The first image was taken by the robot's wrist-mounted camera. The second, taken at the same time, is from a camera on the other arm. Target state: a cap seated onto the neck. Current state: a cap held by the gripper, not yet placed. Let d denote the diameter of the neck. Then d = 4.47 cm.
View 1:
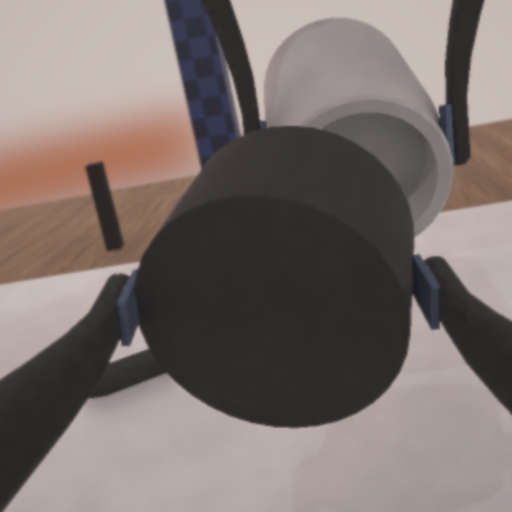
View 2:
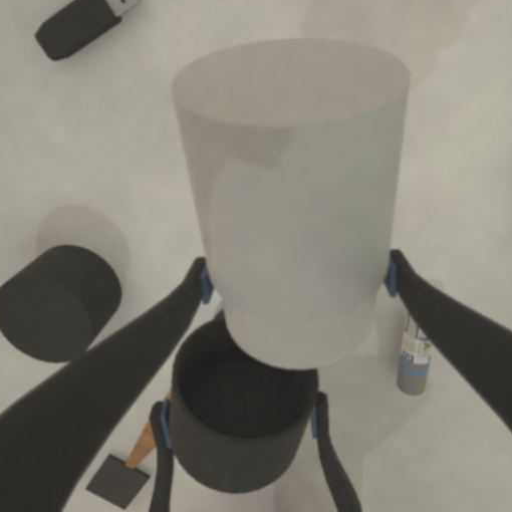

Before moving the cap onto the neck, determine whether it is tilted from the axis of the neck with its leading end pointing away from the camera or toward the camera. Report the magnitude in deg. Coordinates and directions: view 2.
0 deg
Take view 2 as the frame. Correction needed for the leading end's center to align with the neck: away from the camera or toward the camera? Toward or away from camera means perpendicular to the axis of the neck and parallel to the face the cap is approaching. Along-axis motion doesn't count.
away
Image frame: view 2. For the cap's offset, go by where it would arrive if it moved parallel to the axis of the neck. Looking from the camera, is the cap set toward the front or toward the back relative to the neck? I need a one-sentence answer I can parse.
It is set toward the front.
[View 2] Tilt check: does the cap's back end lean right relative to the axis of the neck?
no
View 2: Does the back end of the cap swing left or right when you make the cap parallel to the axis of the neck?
right
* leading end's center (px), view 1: (297, 232)
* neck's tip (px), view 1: (364, 181)
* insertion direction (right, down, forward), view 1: [-0.02, -0.46, 0.89]
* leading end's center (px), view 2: (247, 370)
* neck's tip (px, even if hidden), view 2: (299, 306)
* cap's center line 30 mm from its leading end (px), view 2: (237, 419)
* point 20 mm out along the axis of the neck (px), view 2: (301, 347)
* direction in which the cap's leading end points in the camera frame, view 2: [0.17, -0.81, -0.57]
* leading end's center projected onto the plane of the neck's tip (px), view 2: (238, 315)
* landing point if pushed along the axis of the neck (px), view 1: (291, 177)
